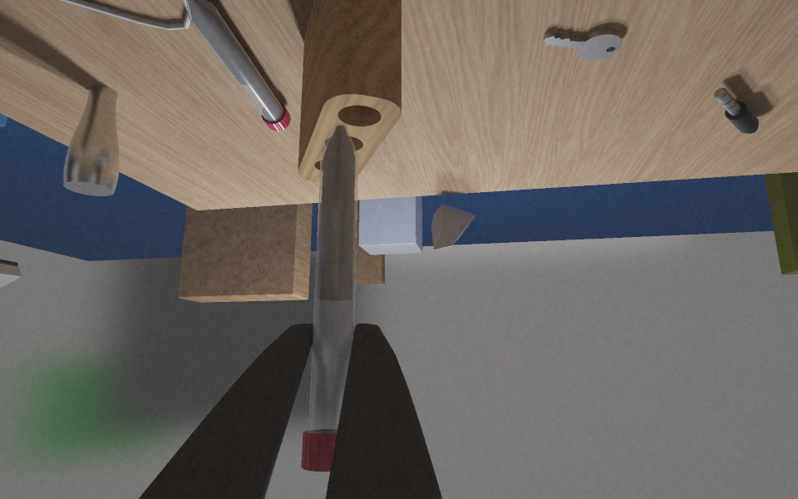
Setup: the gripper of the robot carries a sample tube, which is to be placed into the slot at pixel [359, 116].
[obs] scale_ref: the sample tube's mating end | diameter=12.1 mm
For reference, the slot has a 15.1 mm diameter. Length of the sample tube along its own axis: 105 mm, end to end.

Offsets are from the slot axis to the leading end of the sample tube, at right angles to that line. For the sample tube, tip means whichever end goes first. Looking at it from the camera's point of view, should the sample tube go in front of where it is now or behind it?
behind
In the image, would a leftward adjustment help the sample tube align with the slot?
No
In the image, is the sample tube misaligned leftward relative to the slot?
Yes
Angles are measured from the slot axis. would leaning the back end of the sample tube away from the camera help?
yes
